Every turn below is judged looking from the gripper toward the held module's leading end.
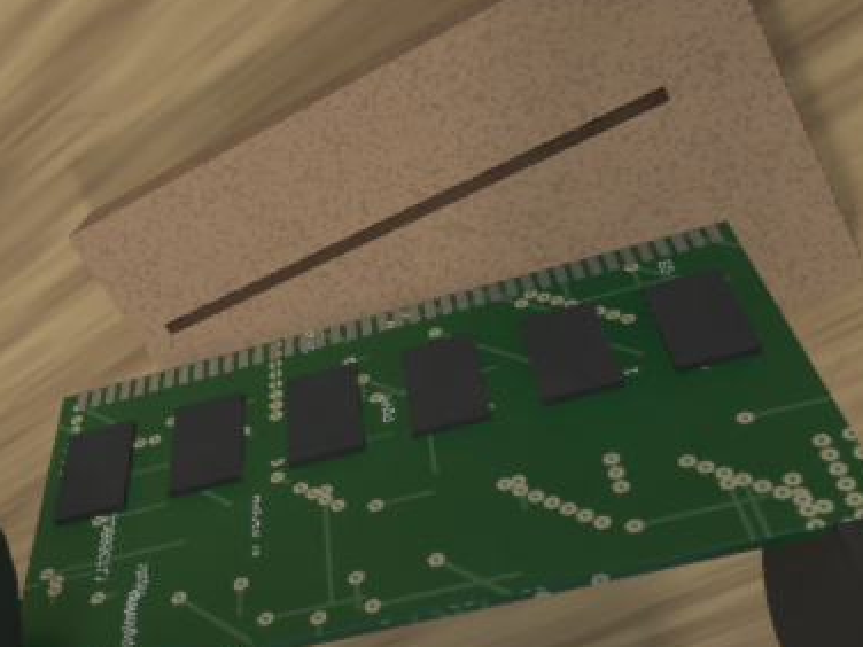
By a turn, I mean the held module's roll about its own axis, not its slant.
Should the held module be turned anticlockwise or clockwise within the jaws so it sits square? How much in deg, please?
clockwise, 14 deg
